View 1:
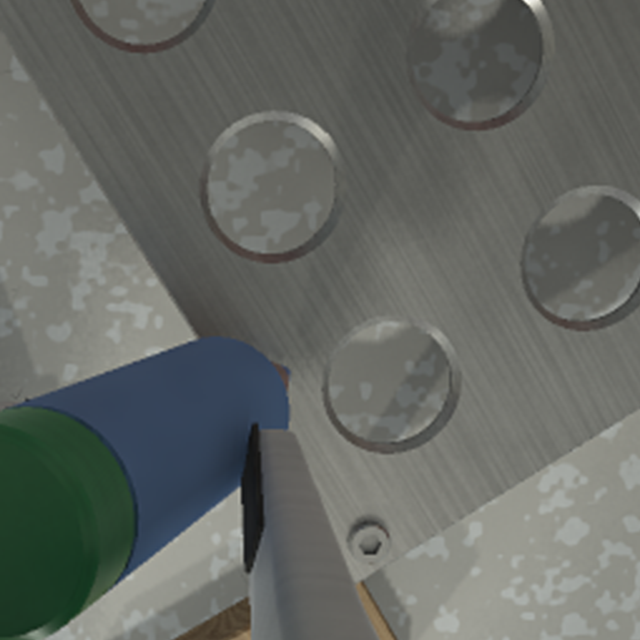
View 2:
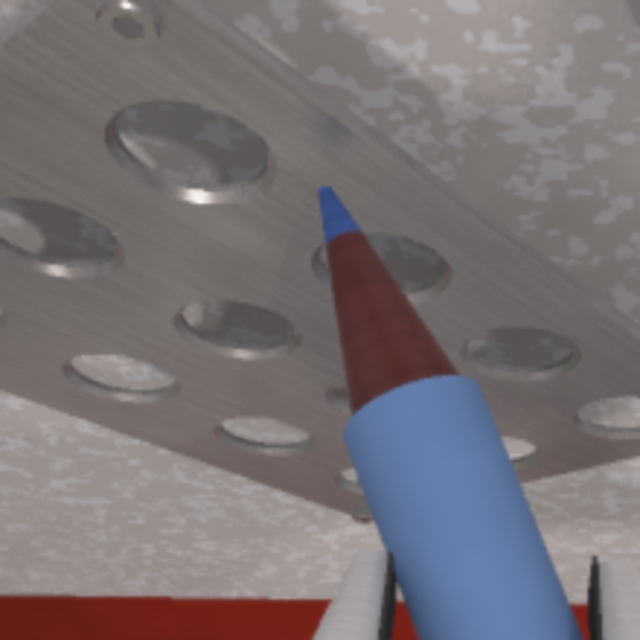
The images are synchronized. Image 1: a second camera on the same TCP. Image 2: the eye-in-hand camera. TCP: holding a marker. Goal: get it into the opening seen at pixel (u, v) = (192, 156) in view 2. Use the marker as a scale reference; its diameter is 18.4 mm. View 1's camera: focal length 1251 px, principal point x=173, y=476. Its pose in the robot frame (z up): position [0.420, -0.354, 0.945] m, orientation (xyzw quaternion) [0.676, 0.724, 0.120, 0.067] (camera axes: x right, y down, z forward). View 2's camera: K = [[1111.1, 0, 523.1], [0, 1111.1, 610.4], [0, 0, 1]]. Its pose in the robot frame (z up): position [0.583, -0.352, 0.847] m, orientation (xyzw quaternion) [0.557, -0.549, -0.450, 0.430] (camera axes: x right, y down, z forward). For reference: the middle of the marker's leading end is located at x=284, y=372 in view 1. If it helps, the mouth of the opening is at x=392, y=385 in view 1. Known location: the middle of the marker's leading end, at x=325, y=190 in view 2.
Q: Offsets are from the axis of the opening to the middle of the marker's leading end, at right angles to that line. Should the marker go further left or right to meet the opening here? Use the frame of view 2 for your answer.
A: left
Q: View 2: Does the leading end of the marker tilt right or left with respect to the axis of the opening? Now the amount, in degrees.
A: Left, 22.1°
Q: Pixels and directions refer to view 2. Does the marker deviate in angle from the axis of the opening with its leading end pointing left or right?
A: Left
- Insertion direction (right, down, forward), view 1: [-0.07, -0.26, 0.96]
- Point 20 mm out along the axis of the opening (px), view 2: x=177, y=294
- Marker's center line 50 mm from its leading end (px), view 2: x=457, y=529
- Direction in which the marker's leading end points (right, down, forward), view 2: [-0.36, -0.91, 0.20]
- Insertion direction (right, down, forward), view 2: [0.03, -0.97, 0.22]
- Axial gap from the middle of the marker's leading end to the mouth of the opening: 3.6 mm
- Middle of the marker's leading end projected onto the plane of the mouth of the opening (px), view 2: x=326, y=165
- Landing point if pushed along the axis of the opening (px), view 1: x=281, y=368
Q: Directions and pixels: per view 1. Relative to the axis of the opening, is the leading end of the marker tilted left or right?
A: Right
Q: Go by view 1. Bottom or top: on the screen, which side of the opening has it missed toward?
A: top
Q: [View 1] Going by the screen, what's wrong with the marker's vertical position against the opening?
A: It's high
